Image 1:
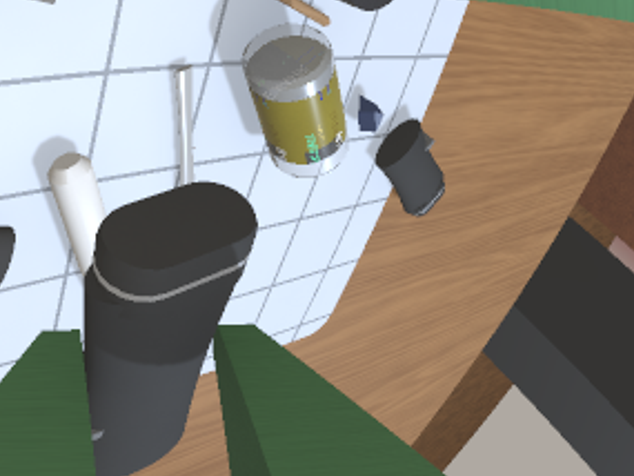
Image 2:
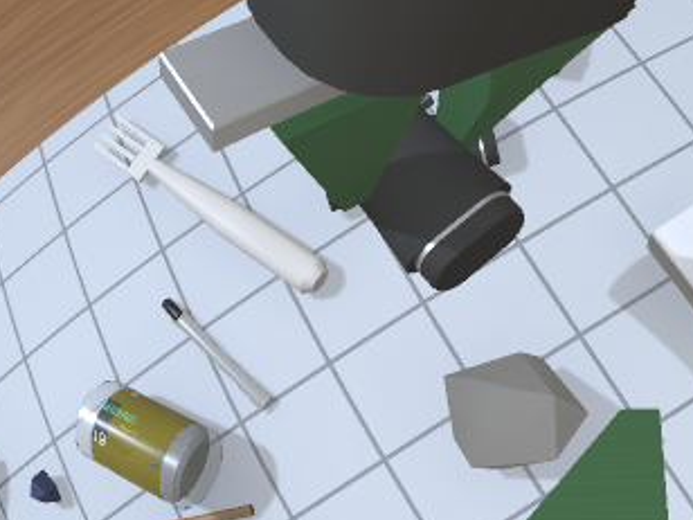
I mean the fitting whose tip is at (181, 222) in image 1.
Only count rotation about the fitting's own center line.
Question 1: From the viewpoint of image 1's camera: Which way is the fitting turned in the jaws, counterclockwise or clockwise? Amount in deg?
Counterclockwise, 25.2°
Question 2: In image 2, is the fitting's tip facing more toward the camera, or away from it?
Toward
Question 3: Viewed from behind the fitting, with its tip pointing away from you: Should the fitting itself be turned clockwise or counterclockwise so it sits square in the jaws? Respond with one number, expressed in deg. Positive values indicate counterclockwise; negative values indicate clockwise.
25.2
